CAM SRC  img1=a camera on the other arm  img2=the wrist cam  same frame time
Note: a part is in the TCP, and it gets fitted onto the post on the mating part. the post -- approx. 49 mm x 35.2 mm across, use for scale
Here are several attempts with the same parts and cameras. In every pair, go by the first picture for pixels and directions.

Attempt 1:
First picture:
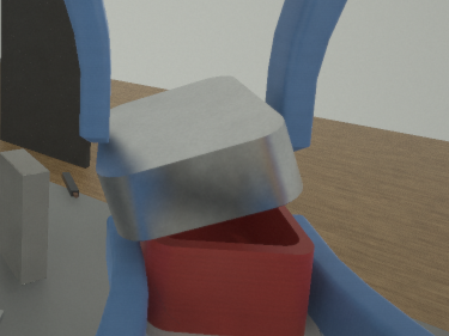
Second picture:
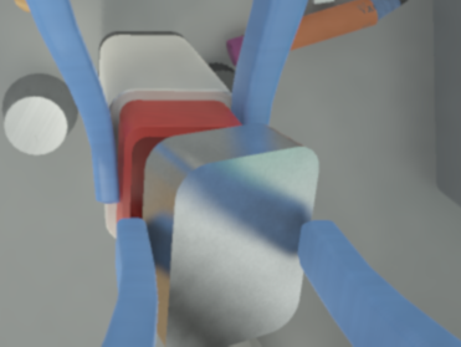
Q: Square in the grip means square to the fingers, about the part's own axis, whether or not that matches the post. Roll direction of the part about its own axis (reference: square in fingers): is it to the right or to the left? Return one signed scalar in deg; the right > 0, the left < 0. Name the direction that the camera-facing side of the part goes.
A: 0
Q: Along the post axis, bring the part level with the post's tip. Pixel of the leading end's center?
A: [190, 195]

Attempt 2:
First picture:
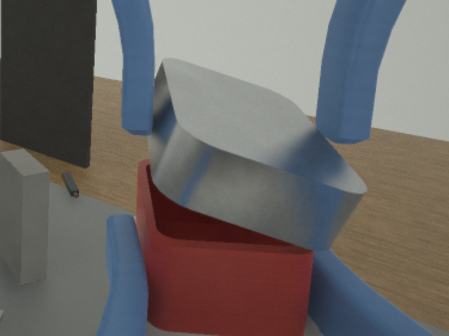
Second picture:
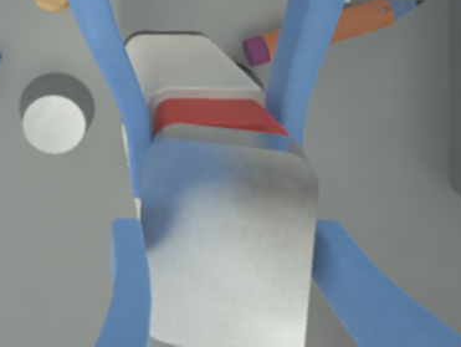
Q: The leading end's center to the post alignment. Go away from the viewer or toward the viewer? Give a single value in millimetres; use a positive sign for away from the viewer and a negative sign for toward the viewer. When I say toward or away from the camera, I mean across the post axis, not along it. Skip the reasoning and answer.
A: -1.5
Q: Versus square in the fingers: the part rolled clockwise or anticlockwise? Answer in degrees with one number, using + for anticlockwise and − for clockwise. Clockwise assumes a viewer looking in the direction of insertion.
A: -1
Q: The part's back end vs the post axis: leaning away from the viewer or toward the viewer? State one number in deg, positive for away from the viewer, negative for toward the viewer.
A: -4
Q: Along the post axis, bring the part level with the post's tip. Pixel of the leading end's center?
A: [219, 195]

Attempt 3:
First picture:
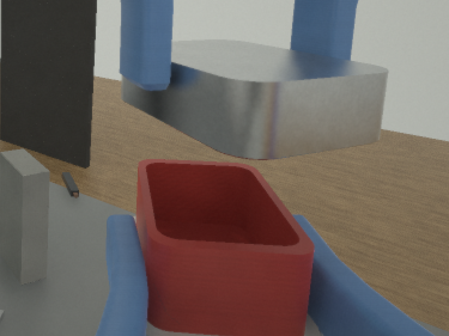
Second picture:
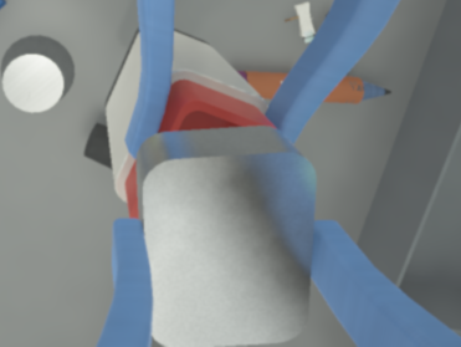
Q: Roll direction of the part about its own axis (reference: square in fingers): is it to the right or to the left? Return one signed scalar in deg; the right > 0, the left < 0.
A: +5
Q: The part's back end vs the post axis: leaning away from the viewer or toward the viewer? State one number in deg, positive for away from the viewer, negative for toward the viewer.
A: 0
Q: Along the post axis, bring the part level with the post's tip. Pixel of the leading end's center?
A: [225, 197]

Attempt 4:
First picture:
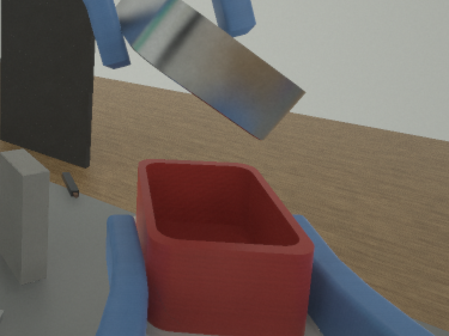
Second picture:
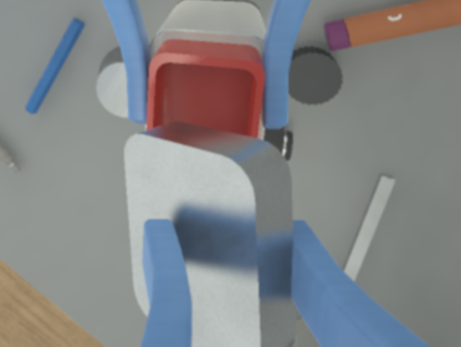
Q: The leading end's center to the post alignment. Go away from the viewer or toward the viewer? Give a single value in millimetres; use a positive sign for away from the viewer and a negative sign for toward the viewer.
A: -12.3
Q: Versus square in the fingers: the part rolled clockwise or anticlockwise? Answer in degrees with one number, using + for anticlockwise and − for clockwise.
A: +8
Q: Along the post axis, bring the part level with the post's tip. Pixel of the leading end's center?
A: [170, 172]
